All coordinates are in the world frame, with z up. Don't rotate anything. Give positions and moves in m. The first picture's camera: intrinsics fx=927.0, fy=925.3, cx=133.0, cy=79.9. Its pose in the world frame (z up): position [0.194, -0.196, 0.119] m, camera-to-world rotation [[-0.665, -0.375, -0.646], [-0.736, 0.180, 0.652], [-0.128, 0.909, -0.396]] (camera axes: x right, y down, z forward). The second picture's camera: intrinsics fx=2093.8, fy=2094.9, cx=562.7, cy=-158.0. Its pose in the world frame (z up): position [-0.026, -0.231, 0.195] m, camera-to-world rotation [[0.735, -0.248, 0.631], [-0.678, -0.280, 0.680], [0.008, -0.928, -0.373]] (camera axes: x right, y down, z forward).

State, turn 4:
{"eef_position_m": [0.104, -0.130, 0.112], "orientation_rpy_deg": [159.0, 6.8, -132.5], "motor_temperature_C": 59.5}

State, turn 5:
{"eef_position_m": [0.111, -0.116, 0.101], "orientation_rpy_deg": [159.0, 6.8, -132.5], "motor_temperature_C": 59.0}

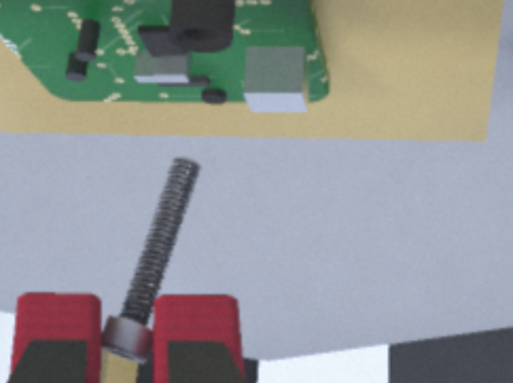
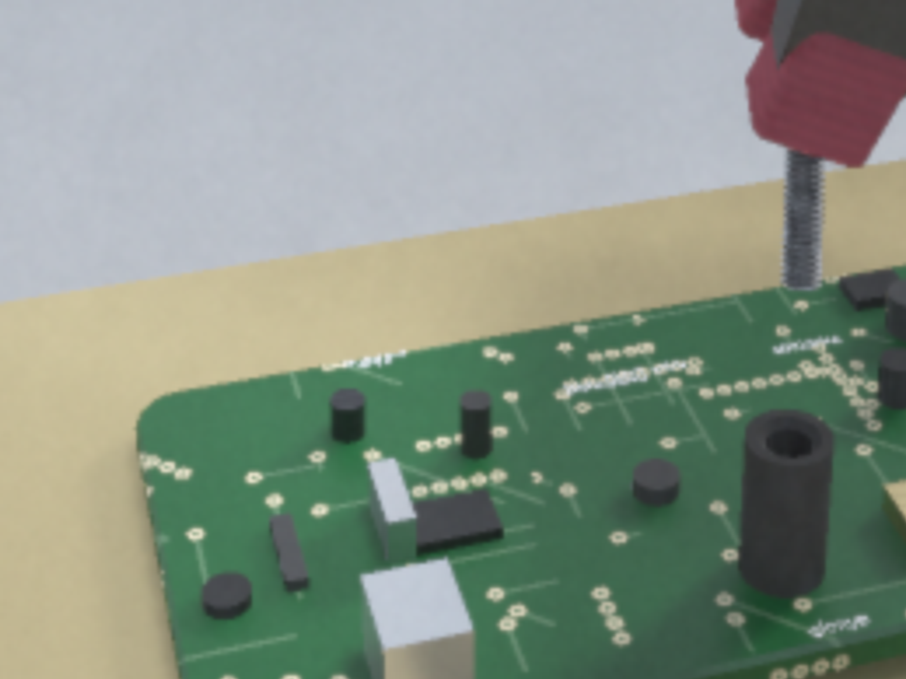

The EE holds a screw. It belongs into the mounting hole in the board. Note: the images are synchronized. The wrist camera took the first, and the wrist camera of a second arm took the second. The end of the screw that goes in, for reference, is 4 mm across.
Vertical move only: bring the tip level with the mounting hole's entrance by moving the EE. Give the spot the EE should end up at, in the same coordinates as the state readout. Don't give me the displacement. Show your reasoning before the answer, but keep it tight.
Now at [0.111, -0.116, 0.101]
Move by [0.000, 0.000, -0.018]
x: 0.111 + 0.000 = 0.111
y: -0.116 + 0.000 = -0.116
z: 0.101 - 0.018 = 0.083
So: [0.111, -0.116, 0.083]

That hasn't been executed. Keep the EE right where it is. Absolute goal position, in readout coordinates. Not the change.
[0.111, -0.116, 0.101]

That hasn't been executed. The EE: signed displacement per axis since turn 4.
[0.007, 0.014, -0.011]
